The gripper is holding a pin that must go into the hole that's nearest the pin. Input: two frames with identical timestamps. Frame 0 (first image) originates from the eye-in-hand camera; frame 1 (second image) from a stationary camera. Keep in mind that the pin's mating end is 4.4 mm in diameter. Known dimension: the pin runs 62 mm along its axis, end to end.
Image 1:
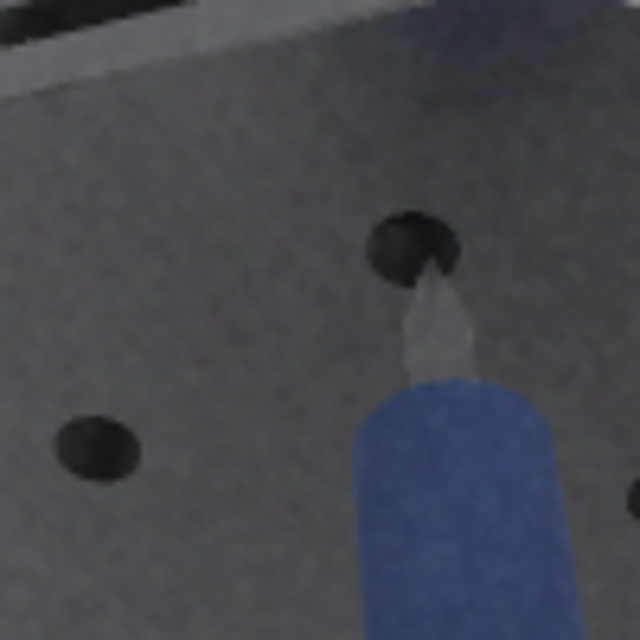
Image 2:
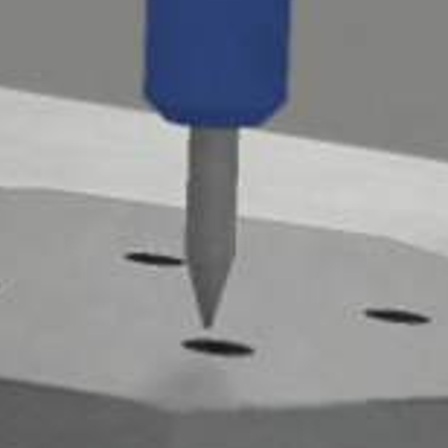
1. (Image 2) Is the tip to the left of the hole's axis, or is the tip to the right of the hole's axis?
left

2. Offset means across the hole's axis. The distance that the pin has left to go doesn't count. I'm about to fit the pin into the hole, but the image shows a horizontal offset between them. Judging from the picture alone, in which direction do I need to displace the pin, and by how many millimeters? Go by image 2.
Right, 1 mm.

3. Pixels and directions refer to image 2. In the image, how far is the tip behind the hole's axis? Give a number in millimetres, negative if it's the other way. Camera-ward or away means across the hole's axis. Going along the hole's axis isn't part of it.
0

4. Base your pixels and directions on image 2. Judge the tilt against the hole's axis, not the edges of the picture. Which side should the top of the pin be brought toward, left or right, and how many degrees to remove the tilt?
Right, 4°

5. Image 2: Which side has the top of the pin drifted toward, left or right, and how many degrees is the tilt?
Left, 4°

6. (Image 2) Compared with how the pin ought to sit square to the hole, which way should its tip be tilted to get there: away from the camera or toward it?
Toward it
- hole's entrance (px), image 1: (412, 250)
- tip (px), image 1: (430, 263)
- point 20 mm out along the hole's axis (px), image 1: (407, 441)
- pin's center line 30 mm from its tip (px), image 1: (465, 563)
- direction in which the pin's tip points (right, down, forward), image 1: [-0.10, -0.42, 0.90]
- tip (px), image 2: (207, 328)
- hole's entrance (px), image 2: (218, 347)
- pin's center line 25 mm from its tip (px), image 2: (217, 44)
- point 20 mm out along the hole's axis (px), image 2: (243, 122)
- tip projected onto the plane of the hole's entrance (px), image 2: (205, 347)
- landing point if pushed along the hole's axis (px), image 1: (430, 248)
